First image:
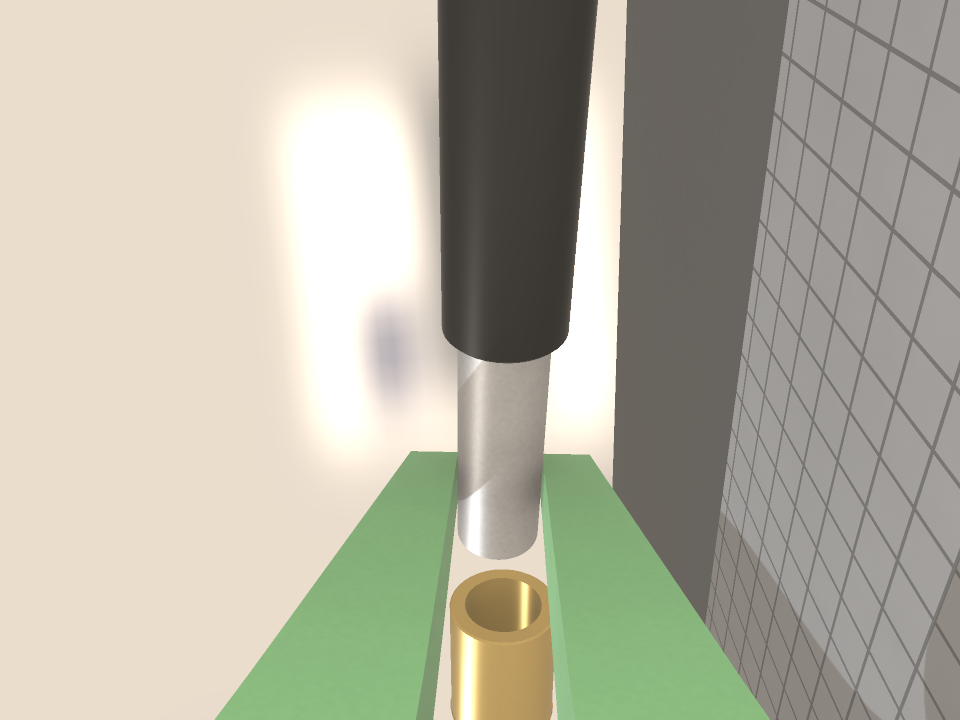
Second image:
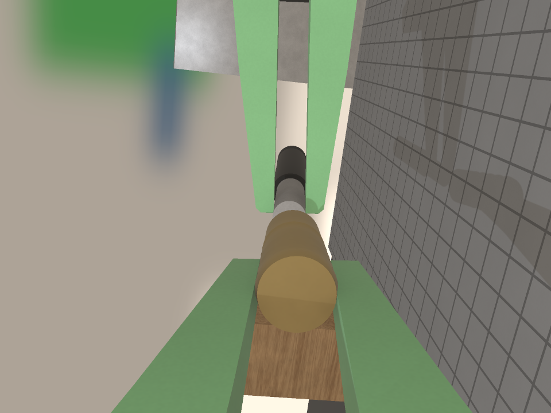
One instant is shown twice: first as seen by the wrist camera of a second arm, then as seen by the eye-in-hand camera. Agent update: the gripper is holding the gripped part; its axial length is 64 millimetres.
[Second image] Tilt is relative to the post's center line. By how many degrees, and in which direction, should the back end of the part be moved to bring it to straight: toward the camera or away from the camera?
8°, away from the camera

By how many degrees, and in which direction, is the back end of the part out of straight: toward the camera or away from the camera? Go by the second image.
8°, toward the camera

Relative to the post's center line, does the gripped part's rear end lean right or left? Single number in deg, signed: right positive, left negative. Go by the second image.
+1

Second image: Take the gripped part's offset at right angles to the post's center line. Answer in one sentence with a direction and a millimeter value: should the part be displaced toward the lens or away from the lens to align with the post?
It should be displaced 0.9 mm toward the lens.

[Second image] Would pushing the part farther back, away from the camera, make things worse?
Yes

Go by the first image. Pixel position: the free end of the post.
(497, 529)

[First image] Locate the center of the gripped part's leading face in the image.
(503, 603)

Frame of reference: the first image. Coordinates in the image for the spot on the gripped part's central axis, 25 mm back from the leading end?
(501, 705)

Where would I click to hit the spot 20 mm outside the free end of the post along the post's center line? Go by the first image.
(494, 610)

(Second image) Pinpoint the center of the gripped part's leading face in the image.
(292, 236)

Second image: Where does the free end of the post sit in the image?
(289, 216)

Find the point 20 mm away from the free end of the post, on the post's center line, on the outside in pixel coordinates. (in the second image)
(288, 234)

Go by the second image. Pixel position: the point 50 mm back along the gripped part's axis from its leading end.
(295, 277)

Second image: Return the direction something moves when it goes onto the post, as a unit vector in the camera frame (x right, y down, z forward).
[0.04, -0.28, 0.96]

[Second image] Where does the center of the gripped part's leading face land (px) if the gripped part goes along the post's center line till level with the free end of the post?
(293, 219)

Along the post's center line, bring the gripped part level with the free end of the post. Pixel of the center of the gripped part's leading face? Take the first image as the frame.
(506, 525)

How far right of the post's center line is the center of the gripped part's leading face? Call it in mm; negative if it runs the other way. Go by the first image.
+1.5

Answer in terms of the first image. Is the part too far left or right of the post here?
right
